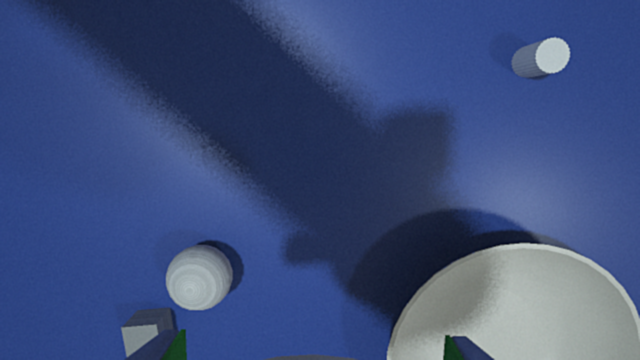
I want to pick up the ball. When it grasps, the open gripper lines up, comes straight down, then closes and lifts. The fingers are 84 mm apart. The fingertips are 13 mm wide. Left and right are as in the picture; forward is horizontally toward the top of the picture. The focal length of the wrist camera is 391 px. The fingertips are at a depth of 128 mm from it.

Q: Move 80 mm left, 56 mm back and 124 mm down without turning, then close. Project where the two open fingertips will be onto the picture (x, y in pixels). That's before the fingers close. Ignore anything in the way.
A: [133, 313] and [260, 316]

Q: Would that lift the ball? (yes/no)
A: no

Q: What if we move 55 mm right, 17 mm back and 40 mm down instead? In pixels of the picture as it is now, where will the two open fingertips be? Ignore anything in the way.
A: [346, 328] and [538, 332]

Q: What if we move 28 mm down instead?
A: [210, 304] and [421, 309]
